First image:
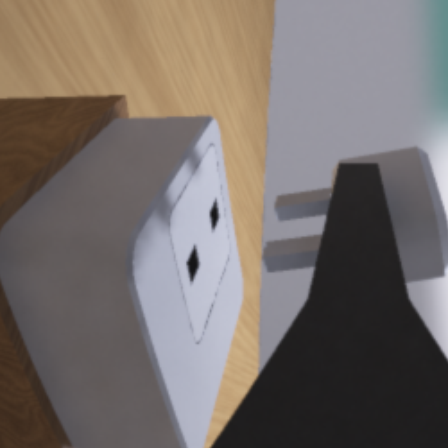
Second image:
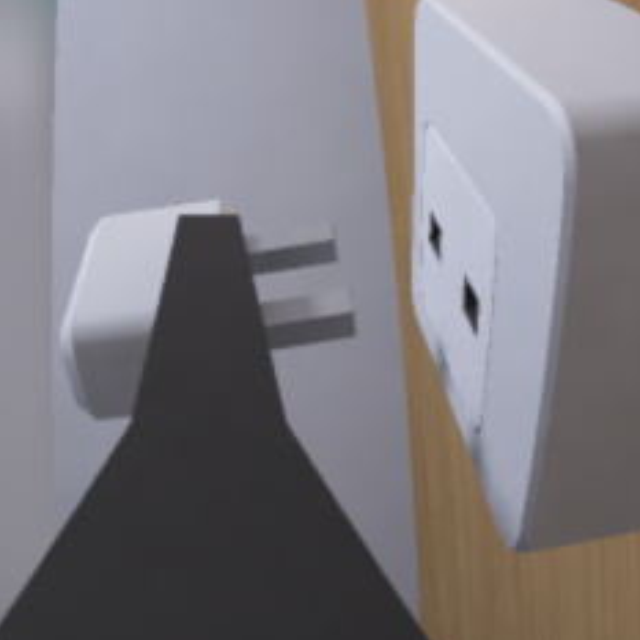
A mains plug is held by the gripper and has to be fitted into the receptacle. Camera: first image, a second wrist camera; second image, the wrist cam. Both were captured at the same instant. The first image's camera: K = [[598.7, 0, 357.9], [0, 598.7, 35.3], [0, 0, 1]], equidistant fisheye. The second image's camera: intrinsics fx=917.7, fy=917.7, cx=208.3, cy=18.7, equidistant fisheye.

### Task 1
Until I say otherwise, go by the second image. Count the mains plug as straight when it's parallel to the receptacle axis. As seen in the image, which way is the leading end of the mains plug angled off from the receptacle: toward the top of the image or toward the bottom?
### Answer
top
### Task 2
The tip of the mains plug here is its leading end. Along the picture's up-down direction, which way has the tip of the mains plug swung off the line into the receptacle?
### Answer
Upward
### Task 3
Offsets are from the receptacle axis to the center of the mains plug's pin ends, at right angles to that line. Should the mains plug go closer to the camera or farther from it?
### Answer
Closer
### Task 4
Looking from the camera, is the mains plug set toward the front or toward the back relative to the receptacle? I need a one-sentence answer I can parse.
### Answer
It is set toward the back.
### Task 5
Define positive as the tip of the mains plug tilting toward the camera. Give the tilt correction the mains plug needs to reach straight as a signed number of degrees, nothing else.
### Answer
-4
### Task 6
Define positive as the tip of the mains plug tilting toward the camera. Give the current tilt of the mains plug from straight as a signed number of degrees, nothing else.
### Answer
4
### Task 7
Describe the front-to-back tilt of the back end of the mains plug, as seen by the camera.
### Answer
Leaning away from the camera
